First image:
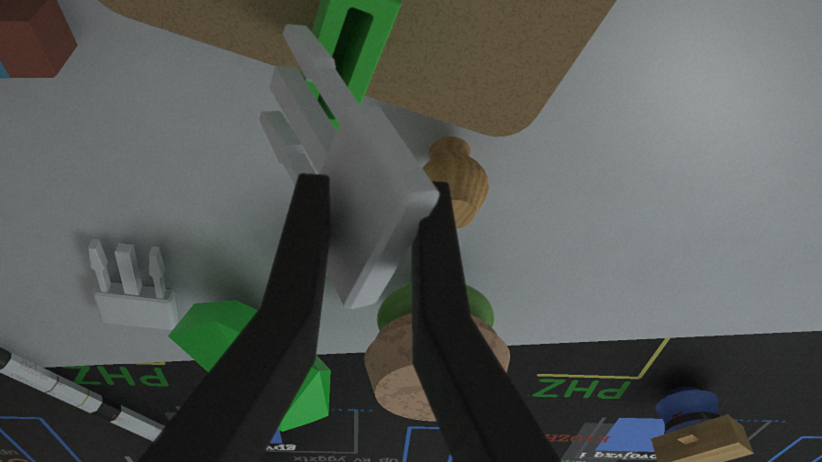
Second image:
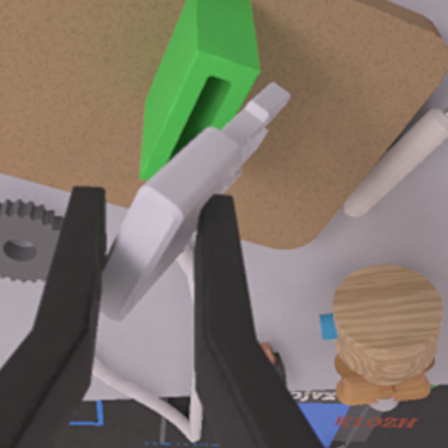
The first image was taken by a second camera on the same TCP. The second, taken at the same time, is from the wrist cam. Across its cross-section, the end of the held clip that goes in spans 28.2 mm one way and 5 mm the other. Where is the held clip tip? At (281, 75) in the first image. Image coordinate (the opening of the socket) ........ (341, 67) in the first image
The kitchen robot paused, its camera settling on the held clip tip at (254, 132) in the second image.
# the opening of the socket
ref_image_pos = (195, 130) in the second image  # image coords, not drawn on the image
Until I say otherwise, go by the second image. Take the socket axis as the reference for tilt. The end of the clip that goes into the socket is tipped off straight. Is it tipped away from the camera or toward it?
away

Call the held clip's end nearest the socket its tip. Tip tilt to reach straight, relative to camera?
13° toward the camera.

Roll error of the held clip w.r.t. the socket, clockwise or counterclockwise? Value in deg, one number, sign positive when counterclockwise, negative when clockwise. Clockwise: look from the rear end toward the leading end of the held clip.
-1

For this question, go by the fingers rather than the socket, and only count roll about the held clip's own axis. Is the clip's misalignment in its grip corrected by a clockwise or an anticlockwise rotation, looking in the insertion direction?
Anticlockwise

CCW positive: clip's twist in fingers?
-20°

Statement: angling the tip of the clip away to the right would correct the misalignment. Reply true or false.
false

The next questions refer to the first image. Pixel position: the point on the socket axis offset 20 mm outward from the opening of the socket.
(334, 123)

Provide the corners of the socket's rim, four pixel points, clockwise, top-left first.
(349, 5), (374, 15), (335, 120), (312, 113)

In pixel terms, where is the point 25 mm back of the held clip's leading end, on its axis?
(328, 154)

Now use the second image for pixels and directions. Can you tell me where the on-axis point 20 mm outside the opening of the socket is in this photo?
(195, 191)

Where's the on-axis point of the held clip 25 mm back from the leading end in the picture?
(202, 185)

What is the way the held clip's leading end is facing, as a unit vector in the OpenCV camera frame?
[0.47, -0.54, 0.70]

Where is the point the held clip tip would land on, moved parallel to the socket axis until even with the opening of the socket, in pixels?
(253, 127)

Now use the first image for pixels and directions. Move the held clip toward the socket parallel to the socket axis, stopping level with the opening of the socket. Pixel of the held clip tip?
(283, 71)

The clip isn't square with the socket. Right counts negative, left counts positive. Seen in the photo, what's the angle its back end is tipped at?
-30°

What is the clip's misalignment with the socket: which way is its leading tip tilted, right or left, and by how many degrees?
Left, 30 degrees
